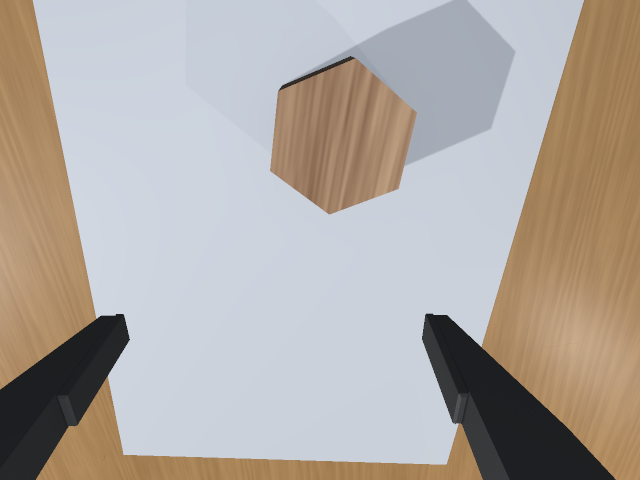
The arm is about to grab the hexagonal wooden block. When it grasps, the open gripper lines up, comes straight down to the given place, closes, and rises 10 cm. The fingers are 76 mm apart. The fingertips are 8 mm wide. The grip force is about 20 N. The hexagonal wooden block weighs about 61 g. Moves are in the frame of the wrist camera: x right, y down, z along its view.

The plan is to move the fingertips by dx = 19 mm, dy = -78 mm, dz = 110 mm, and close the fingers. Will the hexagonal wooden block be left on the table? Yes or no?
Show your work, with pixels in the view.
Open fingertips: (261, 131) and (407, 132)
Their height above the table: 6 mm
Way in: clear.
The fingers overlap it by 22 mm from their tips.
Width at the pads: 65 mm
Once gripped, the pads press on it about 5° from head-on.
Weight: about 61 g
Center of mass: (339, 136), 1 mm horizontally from the middle of where it's gripped
The pads can hold that.
Answer: No
